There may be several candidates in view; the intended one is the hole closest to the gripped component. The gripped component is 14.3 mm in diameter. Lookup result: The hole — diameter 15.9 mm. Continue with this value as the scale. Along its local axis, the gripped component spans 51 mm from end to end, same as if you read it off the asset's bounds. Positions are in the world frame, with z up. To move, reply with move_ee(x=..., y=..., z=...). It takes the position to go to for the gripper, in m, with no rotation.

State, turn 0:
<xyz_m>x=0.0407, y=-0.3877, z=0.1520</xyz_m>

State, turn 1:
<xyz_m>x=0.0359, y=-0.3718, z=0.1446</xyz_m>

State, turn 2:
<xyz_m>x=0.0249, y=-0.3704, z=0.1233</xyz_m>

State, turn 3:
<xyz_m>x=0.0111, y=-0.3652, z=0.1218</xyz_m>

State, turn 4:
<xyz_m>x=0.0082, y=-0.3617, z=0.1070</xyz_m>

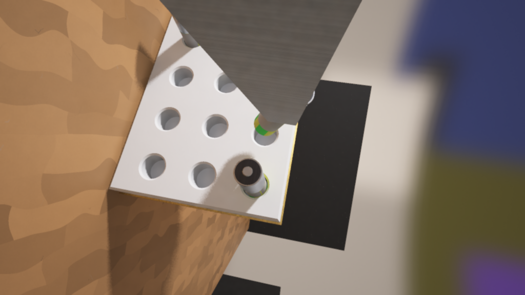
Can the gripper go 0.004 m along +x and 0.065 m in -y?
move_ee(x=0.0122, y=-0.4267, z=0.1070)

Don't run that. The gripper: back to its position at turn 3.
move_ee(x=0.0111, y=-0.3652, z=0.1218)
